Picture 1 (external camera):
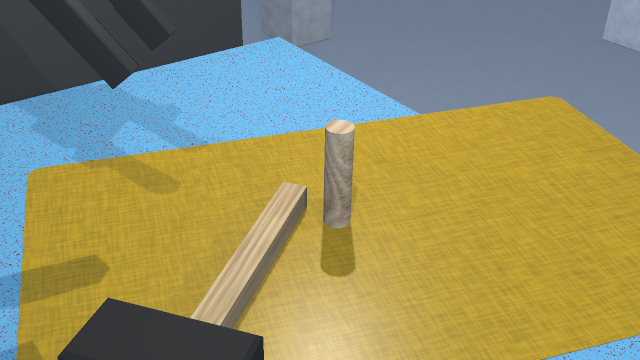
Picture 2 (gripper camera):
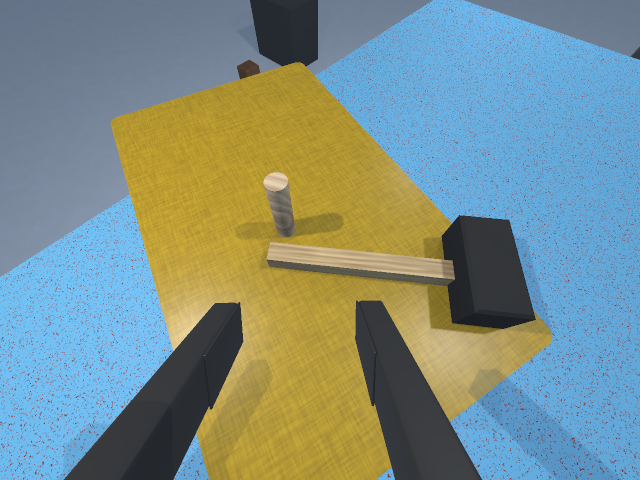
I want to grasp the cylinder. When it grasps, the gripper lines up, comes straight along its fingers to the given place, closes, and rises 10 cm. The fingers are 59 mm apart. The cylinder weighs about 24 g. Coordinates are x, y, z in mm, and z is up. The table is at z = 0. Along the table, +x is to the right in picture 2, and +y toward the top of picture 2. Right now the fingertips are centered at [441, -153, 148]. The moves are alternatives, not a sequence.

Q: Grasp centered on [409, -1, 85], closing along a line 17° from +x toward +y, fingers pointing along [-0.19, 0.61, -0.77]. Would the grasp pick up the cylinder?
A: Yes.

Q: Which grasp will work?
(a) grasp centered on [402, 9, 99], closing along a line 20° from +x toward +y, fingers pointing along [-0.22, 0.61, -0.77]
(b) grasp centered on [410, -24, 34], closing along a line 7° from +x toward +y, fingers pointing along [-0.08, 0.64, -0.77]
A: (b)

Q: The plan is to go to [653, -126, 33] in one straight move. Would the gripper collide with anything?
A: Yes

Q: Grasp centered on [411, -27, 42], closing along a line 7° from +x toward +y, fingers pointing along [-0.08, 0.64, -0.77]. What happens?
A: It slips out as the fingers close.

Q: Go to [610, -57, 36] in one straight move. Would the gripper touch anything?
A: Yes

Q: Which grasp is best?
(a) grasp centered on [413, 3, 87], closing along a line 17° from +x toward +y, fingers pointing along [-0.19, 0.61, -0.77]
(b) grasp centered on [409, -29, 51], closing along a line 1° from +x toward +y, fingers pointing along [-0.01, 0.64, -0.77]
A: (a)

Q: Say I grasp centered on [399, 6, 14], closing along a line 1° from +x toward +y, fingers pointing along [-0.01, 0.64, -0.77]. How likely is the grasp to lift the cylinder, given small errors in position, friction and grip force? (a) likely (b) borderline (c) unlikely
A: a

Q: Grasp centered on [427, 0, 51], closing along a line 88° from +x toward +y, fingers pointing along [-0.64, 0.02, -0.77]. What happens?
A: A finger catches its edge, and pushes it aside.

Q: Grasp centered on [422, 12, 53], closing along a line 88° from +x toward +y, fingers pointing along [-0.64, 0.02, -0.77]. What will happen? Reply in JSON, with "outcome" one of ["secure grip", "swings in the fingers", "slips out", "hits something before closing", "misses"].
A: {"outcome": "hits something before closing"}

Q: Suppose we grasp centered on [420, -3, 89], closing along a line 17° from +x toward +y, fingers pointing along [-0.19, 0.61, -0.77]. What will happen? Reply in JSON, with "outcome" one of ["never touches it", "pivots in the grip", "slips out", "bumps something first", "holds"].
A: {"outcome": "holds"}

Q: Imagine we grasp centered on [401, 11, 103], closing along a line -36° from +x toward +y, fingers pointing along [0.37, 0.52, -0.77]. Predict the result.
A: The fingers miss it, and close on air.

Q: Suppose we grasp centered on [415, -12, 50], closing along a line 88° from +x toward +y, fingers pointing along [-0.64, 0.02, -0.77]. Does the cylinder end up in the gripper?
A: Yes
